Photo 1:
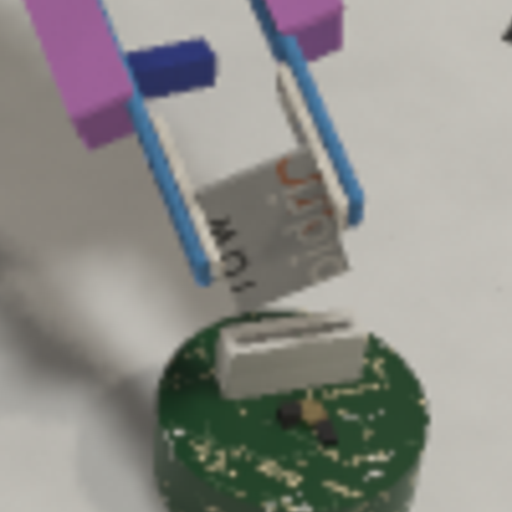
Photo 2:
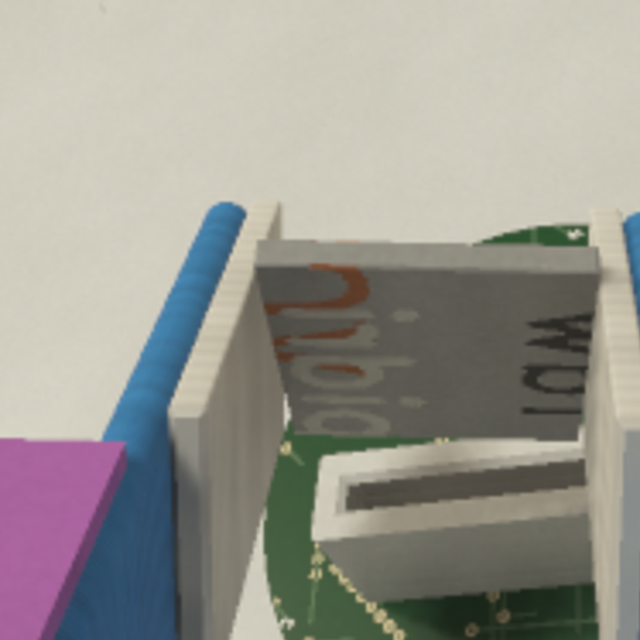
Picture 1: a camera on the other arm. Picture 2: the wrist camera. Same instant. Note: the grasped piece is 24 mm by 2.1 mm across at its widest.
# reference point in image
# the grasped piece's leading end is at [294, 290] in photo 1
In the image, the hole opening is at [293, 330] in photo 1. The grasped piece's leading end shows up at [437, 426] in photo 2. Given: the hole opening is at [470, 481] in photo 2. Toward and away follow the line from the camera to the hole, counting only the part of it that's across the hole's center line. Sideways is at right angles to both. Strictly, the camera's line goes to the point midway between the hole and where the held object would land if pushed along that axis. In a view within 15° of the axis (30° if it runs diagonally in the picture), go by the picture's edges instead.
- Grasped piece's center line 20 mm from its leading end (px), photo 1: [268, 216]
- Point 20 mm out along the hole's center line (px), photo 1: [302, 259]
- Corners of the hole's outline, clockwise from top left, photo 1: [235, 334], [347, 317], [351, 326], [238, 343]
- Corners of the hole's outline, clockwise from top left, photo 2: [345, 481], [601, 453], [602, 481], [342, 508]
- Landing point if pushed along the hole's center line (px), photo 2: [477, 486]
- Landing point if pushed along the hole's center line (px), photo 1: [289, 329]
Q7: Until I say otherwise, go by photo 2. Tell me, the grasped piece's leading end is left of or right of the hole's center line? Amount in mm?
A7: 0.3 mm right
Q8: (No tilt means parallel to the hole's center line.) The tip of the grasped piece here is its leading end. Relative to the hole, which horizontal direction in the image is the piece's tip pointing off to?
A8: Left
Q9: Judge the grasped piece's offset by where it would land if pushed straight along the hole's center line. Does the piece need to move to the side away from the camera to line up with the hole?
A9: Yes
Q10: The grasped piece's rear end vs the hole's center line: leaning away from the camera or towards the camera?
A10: Towards
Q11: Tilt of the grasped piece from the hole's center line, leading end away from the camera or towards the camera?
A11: Away
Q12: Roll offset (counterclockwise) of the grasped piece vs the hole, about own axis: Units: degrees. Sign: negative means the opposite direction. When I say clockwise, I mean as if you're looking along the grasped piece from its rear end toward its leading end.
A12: 0
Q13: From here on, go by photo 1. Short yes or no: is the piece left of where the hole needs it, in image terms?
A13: Yes
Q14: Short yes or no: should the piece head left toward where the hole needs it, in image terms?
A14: No
